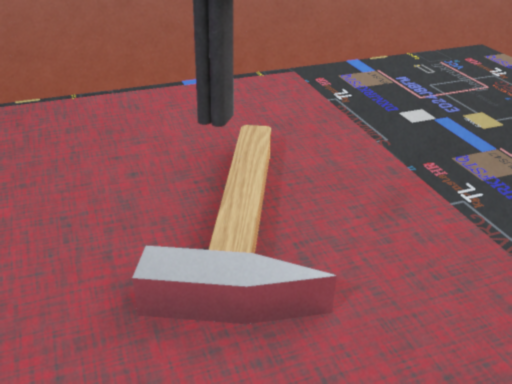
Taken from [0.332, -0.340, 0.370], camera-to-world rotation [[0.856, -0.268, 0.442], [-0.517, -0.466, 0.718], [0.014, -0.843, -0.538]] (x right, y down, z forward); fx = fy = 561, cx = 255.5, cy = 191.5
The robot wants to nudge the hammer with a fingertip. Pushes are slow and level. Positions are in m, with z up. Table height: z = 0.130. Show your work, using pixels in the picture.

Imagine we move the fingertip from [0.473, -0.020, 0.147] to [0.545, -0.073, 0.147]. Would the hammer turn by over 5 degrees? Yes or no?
Center of mass: [221, 274]
Path: [190, 193] to [312, 201]
Looking along the push, its line passes 0.084 m left of the center of mass.
Pushing on the left turns it clockwise.
Answer: Yes
